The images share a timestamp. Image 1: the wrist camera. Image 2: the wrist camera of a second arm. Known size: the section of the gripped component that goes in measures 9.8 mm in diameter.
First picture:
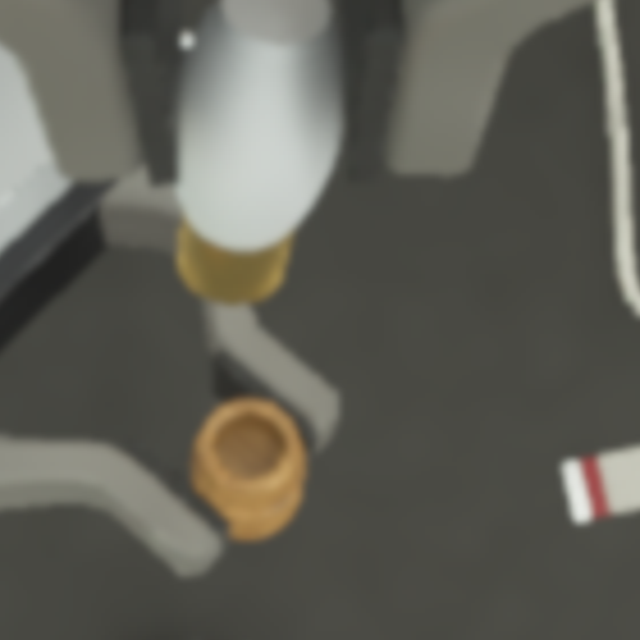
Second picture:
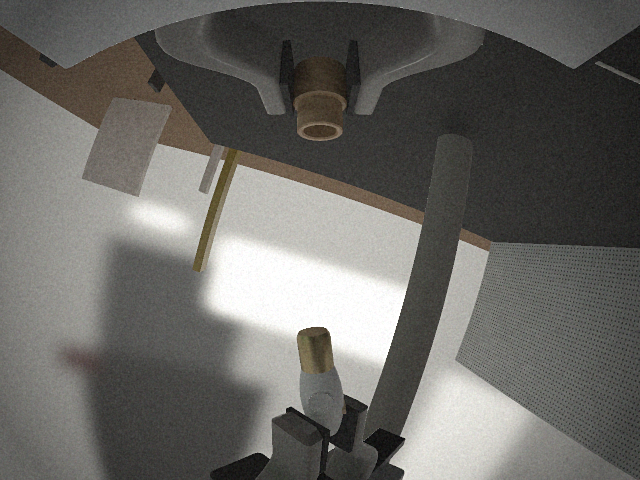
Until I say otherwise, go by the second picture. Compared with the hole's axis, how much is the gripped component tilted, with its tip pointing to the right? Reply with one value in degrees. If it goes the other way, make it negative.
-7

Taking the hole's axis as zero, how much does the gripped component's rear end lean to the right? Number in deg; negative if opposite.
+7
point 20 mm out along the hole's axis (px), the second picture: [320, 196]
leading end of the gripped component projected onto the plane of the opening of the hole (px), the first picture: [228, 445]
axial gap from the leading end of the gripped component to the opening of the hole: 59 mm
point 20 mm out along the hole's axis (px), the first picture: [252, 398]
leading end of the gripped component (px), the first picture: [230, 267]
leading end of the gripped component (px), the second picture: [312, 331]
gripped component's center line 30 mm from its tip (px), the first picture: [265, 68]
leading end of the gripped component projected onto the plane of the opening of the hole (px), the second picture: [313, 129]
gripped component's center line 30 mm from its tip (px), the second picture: [324, 414]
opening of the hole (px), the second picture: [320, 132]
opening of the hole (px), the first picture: [249, 444]

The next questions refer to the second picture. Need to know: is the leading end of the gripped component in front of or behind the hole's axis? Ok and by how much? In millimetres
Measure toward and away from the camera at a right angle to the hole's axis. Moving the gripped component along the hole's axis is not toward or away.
in front, 2 mm

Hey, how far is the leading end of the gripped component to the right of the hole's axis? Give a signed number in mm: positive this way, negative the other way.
-2

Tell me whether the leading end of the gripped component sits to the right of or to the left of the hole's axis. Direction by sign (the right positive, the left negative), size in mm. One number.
-2
